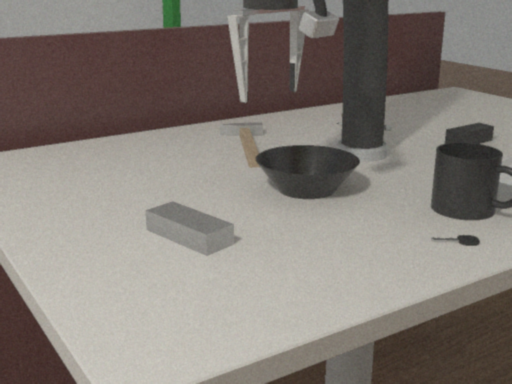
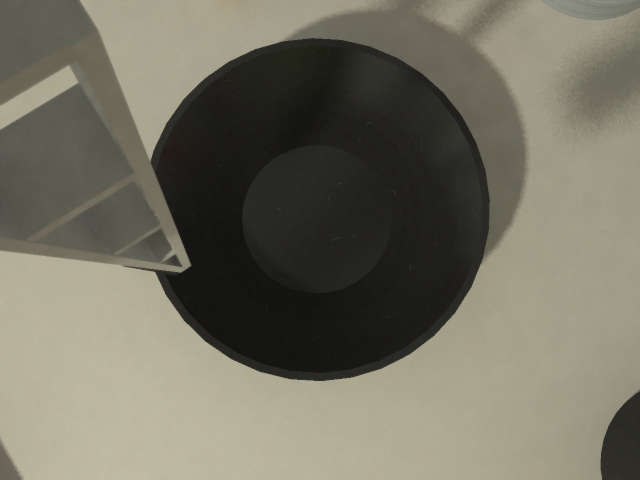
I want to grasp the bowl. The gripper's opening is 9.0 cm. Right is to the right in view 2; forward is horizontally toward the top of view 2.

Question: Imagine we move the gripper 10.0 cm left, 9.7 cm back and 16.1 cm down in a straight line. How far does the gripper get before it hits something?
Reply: About 17.1 cm
